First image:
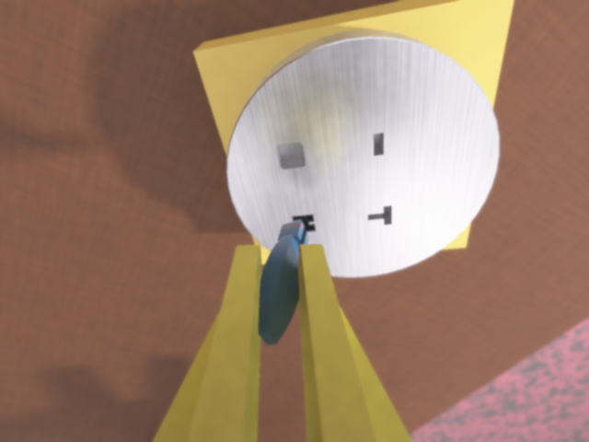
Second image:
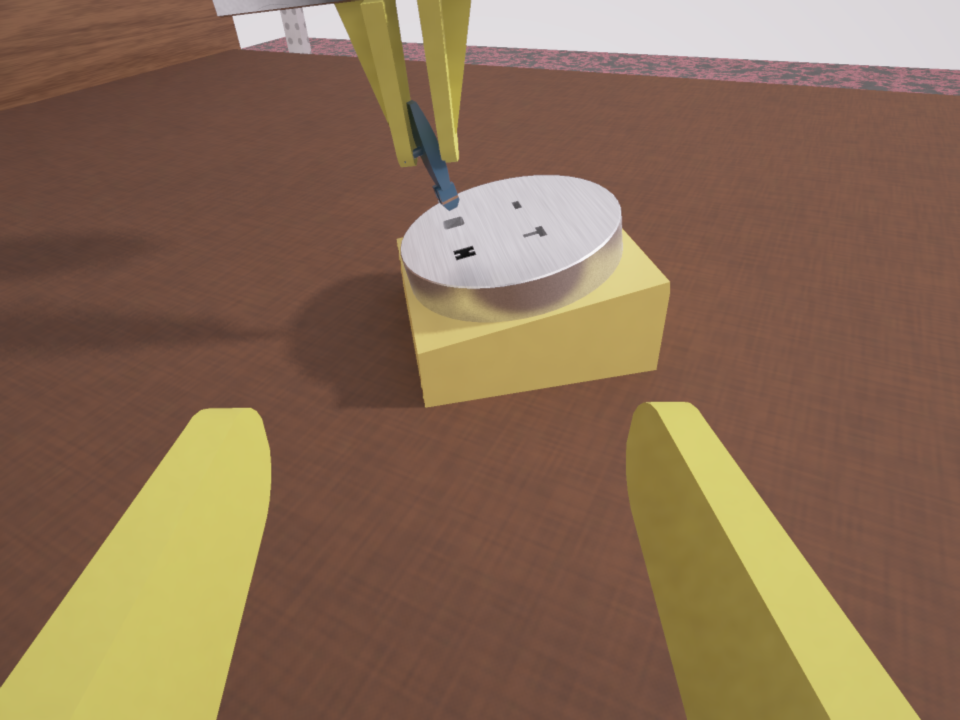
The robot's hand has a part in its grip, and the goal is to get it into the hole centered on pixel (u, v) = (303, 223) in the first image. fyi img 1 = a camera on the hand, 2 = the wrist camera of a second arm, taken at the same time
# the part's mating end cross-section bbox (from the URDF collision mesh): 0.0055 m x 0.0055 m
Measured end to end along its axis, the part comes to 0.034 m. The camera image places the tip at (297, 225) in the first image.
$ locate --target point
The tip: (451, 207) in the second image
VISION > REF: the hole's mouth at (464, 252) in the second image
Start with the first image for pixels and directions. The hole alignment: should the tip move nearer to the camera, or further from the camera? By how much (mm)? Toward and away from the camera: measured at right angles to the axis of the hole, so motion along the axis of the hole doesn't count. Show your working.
The first image: tip at (297, 225), hole at (303, 223)
The second image: tip at (451, 207), hole at (464, 252)
Let g be the gap along the axis, d the offset away from the first image's camera, and s the offset to the right in the first image
s ≈ -1.9 mm
In the first image it looks 0.5 mm out along the axis: 0.61 g + 0.8 d + 0.01 s = 0.5
In the second image it looks 14.9 mm out along the axis: 0.88 g - 0.47 d - 0.08 s = 14.9
Solving: g = 12.2 mm, d = -8.6 mm
=> 8.6 mm further

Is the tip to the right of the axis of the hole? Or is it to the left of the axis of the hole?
left

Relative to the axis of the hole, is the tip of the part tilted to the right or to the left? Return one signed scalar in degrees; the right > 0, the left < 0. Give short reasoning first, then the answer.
Tip at (297, 225)
30 mm back along its center line: (272, 318)
If it were straight, that would be at (289, 319)
The difference has a component of 17.1 px to the left
At about 5.12 px/mm, that's 17.1 / 5.12 = 3.3 mm
Its back end leans asin(3.3 / 30) = 6° that way, so its tip points to the right
=> 6

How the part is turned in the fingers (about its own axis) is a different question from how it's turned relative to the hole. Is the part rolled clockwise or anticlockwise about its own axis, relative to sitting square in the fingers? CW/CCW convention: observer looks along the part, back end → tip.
anticlockwise

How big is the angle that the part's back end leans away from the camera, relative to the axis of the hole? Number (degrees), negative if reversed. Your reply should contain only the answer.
1

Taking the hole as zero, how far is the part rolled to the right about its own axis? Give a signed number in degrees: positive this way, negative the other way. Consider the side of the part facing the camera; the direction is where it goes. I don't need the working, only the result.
-13

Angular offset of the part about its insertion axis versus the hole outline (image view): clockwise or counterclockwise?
counterclockwise
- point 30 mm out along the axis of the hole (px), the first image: (299, 299)
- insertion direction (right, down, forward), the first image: [0.06, -0.60, 0.80]
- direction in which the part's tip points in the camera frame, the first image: [0.17, -0.60, 0.78]
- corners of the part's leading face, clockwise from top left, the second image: (445, 208), (454, 204), (457, 207), (449, 211)
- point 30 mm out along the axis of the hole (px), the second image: (442, 163)
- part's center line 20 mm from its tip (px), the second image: (429, 149)
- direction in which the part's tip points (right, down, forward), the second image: [0.31, 0.72, 0.62]
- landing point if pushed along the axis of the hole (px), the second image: (460, 240)
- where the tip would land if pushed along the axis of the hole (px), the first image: (299, 200)
